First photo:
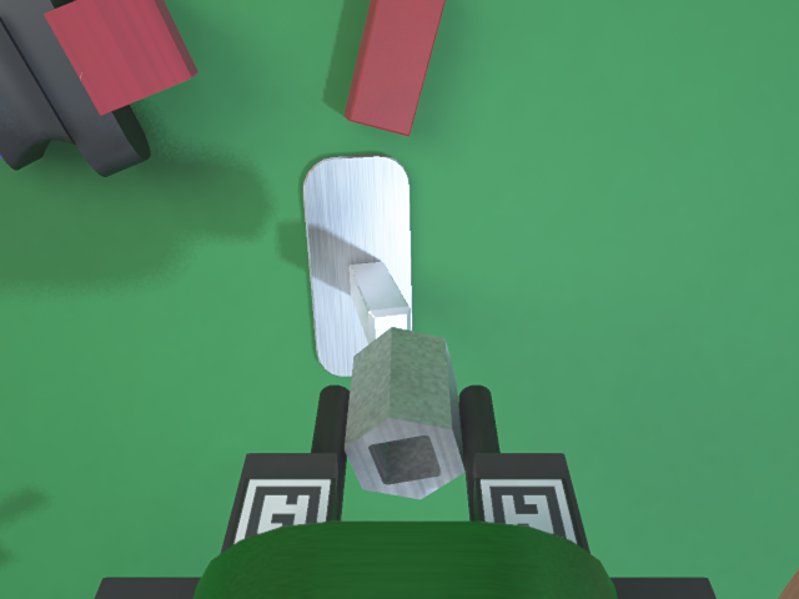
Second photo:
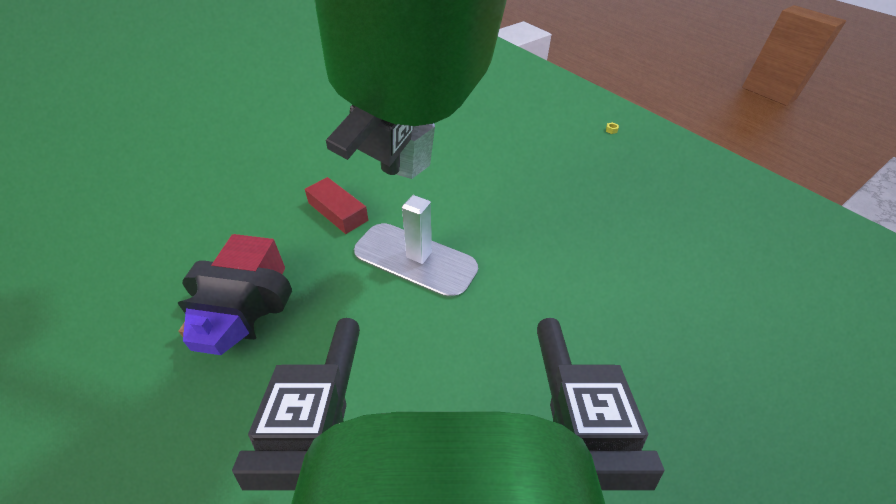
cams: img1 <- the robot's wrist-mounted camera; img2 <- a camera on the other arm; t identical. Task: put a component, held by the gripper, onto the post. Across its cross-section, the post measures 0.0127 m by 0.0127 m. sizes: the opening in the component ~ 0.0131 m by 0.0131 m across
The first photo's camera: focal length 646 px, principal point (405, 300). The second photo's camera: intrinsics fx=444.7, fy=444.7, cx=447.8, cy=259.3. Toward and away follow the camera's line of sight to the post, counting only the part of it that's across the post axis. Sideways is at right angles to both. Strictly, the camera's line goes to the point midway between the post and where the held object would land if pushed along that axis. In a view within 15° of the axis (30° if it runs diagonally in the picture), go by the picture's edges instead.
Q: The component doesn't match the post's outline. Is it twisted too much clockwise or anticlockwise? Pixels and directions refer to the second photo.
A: anticlockwise
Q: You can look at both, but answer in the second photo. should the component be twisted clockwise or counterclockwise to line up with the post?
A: clockwise
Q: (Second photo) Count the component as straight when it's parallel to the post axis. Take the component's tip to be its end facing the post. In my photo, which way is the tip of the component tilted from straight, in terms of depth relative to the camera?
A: Away from the camera
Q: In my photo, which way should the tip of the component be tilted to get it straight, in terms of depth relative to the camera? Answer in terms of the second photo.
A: Toward the camera
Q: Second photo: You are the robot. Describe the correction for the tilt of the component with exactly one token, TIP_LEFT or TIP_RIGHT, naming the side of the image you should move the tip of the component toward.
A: TIP_RIGHT
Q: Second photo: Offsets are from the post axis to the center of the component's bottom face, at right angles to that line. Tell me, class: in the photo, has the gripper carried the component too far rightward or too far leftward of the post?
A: It has carried it too far leftward.
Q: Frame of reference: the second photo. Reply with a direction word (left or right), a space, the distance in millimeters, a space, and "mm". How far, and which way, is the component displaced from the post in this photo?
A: left 4 mm
